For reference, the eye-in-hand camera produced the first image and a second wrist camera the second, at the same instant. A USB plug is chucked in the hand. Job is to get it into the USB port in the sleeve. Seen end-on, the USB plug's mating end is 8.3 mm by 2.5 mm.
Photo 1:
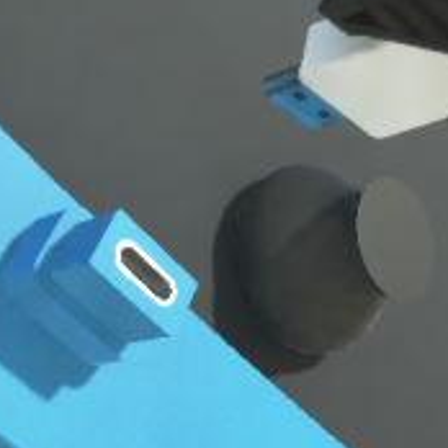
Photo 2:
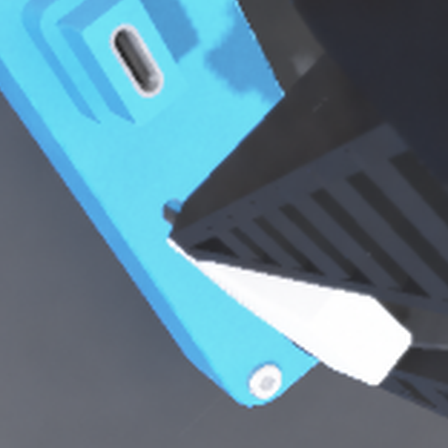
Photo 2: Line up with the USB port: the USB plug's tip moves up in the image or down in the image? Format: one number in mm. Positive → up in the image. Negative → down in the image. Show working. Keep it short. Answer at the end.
Tip at (190, 226), USB port at (137, 61)
Gap along the axis ≈ 23.6 mm
Pushed straight in, it lands at (98, 169)
Its miss has a component of 113.3 px down in the image
Scale that way ≈ 8.52 px/mm
Offset = 113.3 / 8.52 = 13.3 mm
So: 13.3
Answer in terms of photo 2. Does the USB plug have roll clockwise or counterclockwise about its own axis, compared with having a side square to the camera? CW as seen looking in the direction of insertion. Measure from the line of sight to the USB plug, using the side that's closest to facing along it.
clockwise
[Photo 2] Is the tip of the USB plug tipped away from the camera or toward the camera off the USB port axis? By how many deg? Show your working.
Tip at (190, 226)
20 mm back along its center line: (296, 292)
If it were straight, that would be at (296, 292)
The difference has a component of 0.0 px away from the camera
At about 8.95 px/mm, that's 0.0 / 8.95 = 0.0 mm
Its tail end leans asin(0.0 / 20) = 0° that way
So: 0°
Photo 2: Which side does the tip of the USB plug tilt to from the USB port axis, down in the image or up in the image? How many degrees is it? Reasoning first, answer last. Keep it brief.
Tip at (190, 226)
20 mm back along its center line: (296, 292)
If it were straight, that would be at (296, 292)
The difference has a component of 0.0 px up in the image
At about 11.54 px/mm, that's 0.0 / 11.54 = 0.0 mm
Its tail end leans asin(0.0 / 20) = 0° that way
So: 0°
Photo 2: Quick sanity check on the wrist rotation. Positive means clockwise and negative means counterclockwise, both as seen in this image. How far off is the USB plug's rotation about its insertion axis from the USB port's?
-15°
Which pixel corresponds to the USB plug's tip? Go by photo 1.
(289, 103)
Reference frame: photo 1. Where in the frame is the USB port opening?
(145, 273)
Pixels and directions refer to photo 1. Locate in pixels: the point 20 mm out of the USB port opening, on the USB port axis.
(274, 242)
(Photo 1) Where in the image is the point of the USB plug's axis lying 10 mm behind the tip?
(366, 75)
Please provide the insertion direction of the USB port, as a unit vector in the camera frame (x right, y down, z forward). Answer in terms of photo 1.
[-0.76, 0.28, 0.59]
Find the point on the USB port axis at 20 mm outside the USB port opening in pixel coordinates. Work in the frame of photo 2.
(219, 93)
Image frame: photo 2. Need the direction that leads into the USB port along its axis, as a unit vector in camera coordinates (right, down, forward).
[-0.46, -0.36, 0.81]
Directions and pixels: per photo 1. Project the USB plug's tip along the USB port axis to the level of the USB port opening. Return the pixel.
(139, 158)
